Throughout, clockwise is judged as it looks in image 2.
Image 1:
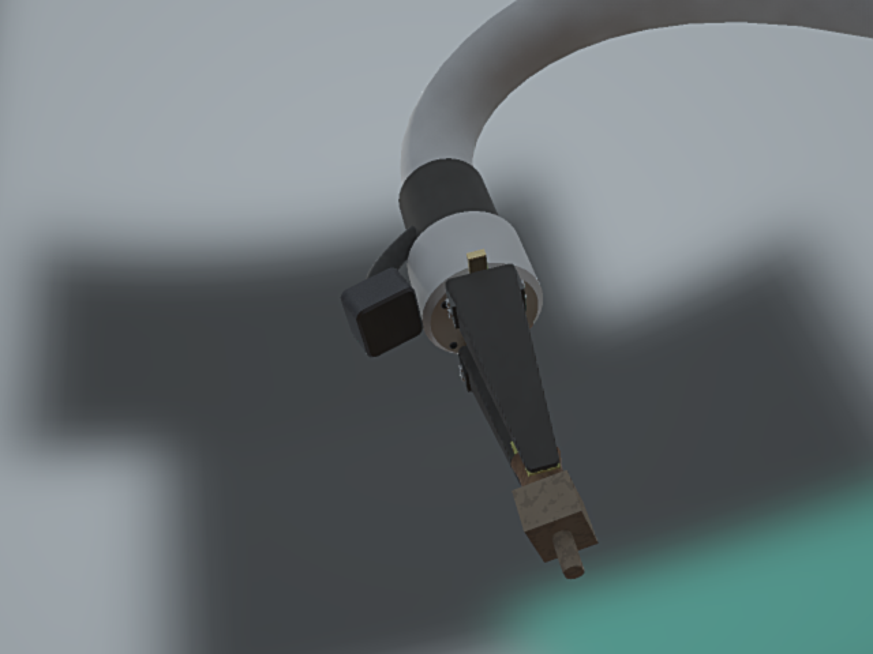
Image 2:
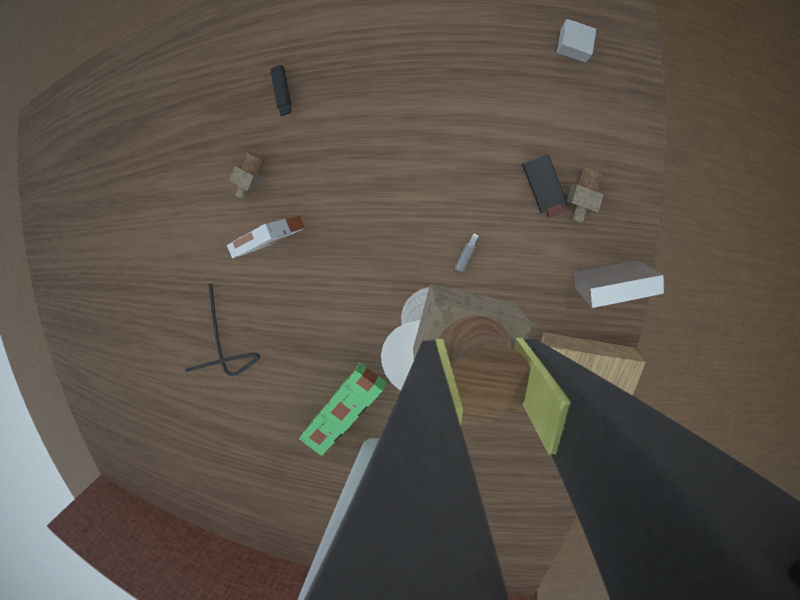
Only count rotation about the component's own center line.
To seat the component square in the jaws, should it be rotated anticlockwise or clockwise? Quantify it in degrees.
12.8° anticlockwise

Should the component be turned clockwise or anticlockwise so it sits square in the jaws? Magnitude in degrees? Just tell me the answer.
12.8° anticlockwise
